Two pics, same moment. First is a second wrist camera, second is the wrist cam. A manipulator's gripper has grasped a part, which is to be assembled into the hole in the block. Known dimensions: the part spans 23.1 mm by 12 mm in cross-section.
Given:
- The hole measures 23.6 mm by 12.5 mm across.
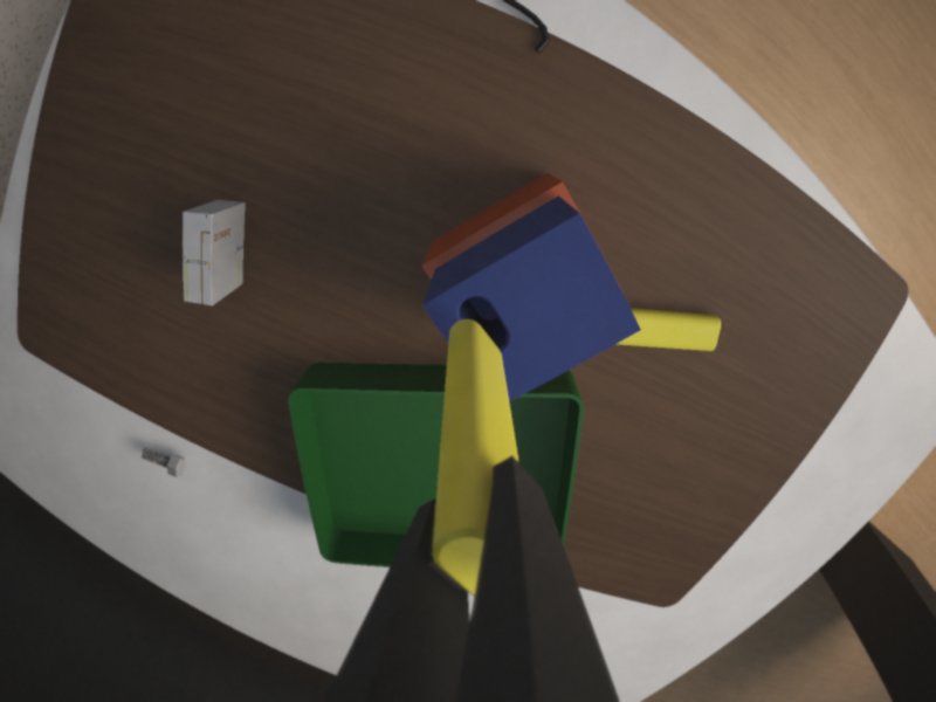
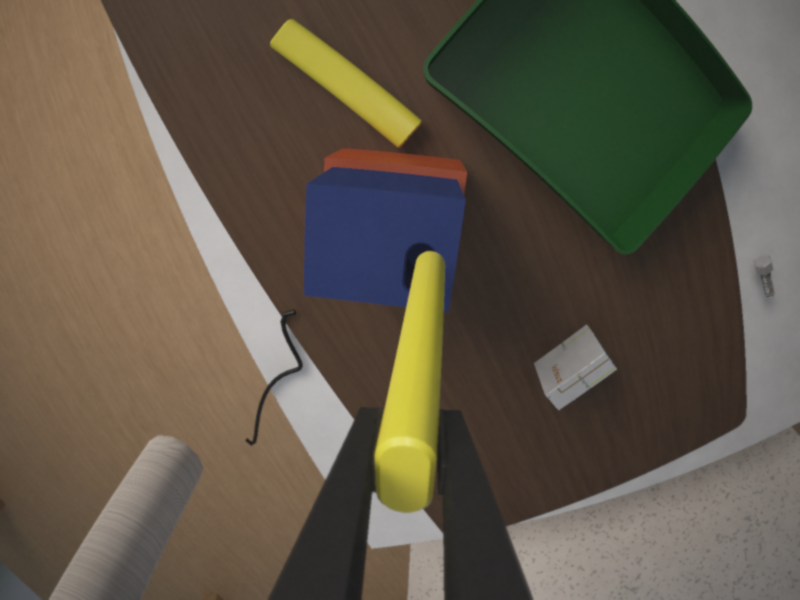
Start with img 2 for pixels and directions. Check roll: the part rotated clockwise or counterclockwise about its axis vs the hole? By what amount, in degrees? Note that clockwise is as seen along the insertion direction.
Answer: Counterclockwise, 5°
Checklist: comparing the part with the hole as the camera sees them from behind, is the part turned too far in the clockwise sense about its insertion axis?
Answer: No
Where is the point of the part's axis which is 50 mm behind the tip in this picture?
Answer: (422, 337)
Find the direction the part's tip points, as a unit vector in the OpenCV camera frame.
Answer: [0.11, -0.42, 0.90]
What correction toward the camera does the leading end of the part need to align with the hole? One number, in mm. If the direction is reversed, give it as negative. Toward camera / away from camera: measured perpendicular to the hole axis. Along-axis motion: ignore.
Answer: -1.3
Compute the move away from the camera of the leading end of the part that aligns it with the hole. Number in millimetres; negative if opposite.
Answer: 1.3
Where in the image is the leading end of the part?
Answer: (430, 277)
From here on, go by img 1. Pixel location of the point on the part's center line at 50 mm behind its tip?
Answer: (479, 413)
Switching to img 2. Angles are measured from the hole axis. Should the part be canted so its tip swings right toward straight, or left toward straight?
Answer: Left
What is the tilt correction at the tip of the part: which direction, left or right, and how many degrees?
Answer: Left, 3°
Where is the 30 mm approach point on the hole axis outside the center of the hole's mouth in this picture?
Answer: (418, 298)
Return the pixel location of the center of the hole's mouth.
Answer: (419, 270)
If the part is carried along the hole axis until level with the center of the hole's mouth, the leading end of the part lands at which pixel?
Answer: (430, 267)
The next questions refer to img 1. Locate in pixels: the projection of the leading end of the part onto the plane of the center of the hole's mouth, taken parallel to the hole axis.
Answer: (476, 334)
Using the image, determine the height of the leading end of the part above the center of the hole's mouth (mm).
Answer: 10.9 mm
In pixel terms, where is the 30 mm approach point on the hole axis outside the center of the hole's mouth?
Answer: (483, 358)
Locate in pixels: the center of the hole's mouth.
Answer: (483, 325)
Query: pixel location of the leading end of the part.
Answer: (475, 345)
